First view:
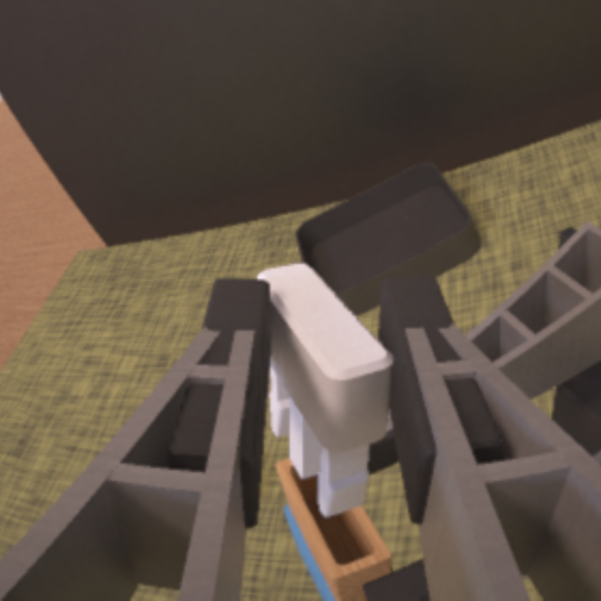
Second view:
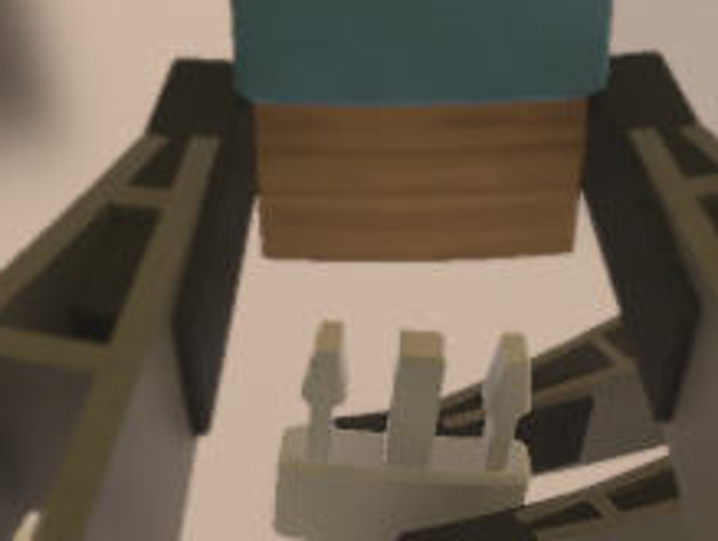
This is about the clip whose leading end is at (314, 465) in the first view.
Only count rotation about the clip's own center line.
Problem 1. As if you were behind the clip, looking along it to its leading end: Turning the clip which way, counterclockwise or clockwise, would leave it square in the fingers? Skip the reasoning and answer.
Clockwise

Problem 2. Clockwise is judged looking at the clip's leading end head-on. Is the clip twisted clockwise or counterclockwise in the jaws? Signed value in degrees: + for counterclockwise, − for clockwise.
-22

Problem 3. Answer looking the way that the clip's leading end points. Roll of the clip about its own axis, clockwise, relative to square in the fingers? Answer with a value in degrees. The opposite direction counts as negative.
-22
